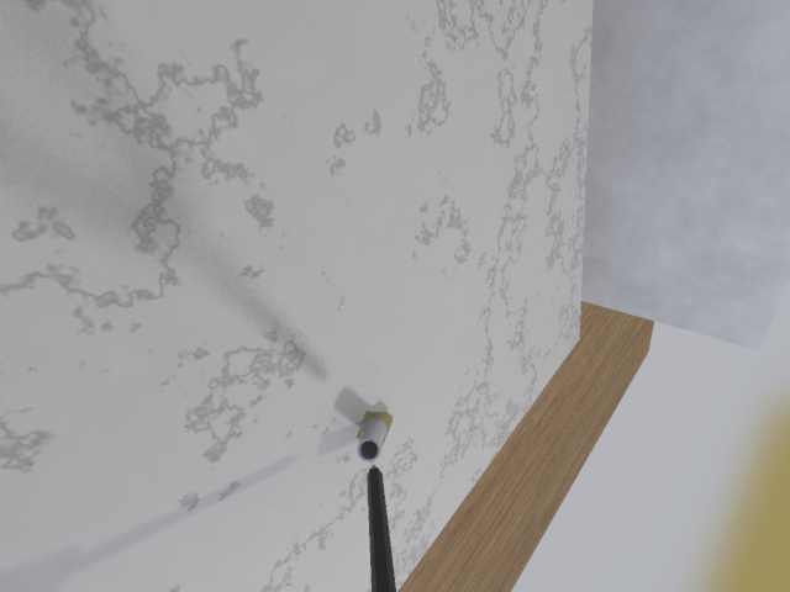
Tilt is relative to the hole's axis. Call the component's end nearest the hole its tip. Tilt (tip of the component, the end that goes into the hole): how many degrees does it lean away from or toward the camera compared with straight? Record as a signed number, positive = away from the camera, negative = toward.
-2°
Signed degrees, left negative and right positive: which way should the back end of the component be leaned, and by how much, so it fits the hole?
-8°
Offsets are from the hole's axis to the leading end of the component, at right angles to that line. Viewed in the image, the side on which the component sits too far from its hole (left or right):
Right
